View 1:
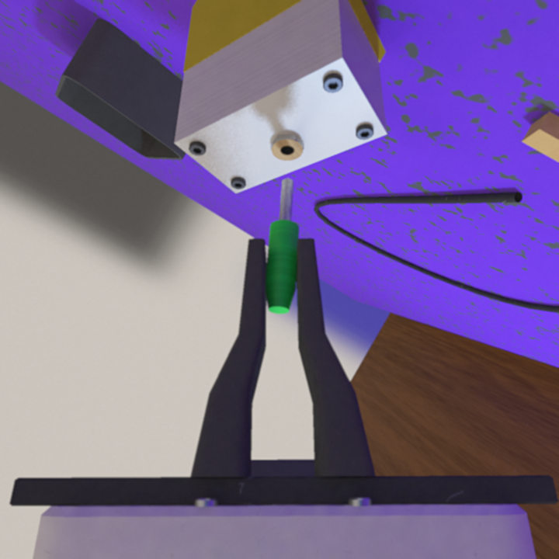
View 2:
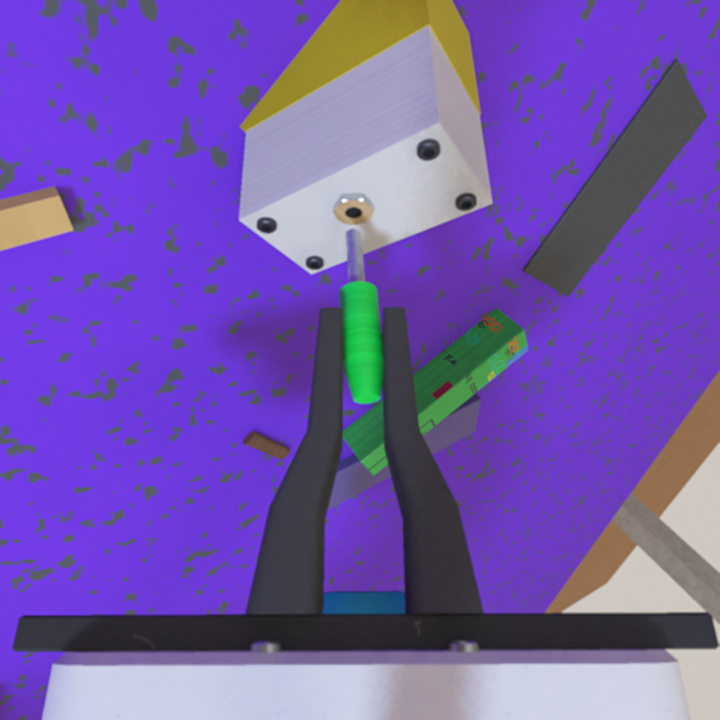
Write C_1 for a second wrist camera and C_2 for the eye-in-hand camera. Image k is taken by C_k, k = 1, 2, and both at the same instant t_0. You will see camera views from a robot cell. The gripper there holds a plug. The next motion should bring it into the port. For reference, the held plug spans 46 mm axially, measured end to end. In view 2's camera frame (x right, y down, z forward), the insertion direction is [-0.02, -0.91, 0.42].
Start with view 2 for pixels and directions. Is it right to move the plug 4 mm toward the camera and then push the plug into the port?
No. That move goes the wrong way. Tilt the plug's tail end 3° left, pivoting on its tip. Shift the plug 4 mm away from the camera. Then push it straight in.
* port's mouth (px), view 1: (287, 150)
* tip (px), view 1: (288, 180)
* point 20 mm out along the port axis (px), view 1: (287, 200)
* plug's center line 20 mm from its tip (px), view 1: (284, 233)
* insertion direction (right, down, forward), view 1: [0.01, -0.91, 0.42]
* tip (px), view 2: (352, 231)
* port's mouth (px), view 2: (353, 212)
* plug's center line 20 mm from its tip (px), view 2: (358, 299)
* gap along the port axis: 9 mm
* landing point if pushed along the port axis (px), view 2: (352, 202)
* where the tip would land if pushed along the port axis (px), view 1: (288, 158)
